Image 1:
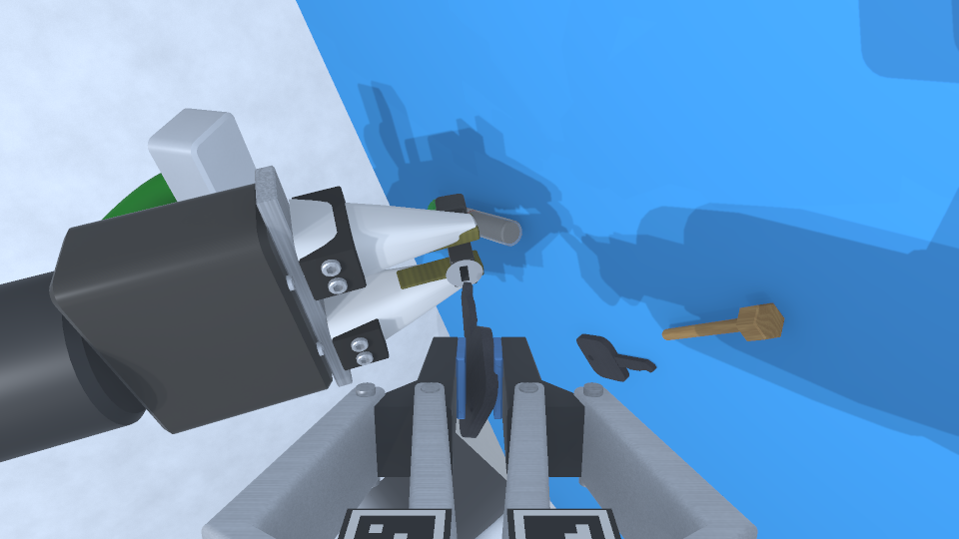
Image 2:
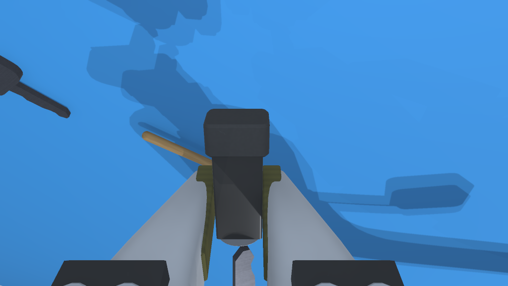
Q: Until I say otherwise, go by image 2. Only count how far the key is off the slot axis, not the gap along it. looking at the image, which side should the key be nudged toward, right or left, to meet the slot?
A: left
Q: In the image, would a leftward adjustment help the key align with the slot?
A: Yes
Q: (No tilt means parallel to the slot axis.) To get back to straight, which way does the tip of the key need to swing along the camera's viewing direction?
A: Toward the camera
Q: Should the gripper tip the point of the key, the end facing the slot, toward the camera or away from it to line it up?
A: Toward the camera
